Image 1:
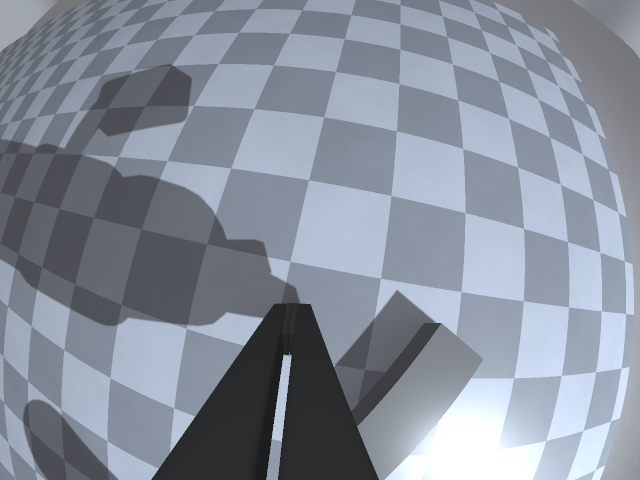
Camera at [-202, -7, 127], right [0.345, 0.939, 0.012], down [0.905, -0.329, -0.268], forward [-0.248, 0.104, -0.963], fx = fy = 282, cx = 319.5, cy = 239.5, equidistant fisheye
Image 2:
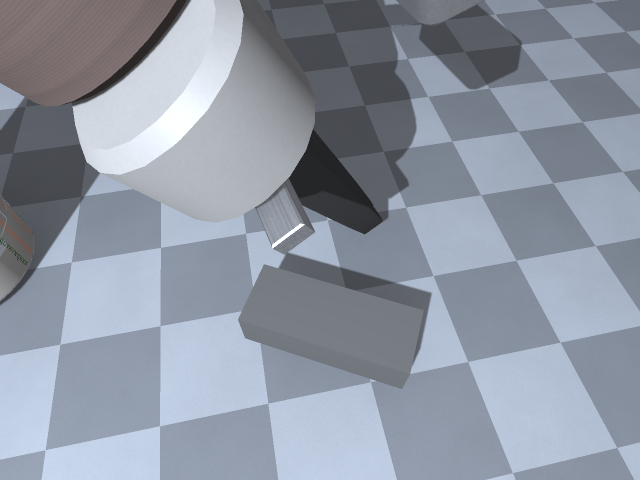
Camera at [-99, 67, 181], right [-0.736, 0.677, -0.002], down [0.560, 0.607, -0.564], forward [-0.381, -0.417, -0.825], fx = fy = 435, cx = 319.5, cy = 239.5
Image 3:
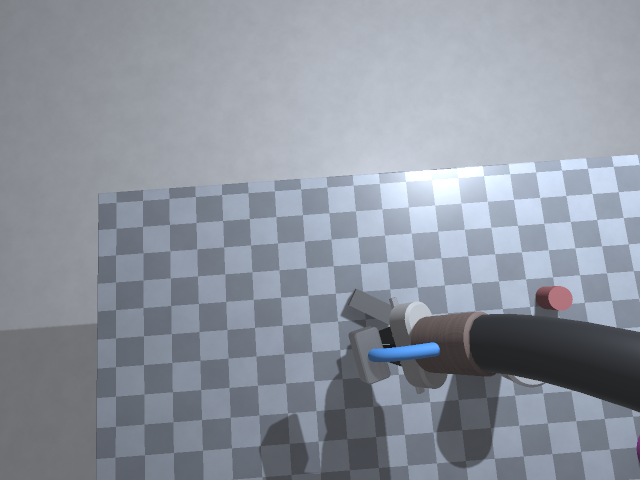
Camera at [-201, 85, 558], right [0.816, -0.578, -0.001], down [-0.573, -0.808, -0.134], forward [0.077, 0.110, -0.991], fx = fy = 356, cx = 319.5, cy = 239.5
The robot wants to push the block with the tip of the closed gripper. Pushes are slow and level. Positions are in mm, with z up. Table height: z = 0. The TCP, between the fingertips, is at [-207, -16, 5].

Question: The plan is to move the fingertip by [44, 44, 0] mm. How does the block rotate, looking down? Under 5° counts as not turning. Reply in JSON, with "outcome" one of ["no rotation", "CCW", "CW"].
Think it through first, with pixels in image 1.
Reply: The push goes from [293, 313] to [420, 366].
In image 1, it goes mostly right.
The center of mass is at [405, 403].
The push's line passes above the center of mass.
Pushing right, above the center of mass, turns it clockwise.
Answer: {"outcome": "CW"}

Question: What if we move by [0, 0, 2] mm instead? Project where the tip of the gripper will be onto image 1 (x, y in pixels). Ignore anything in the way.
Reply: [292, 313]
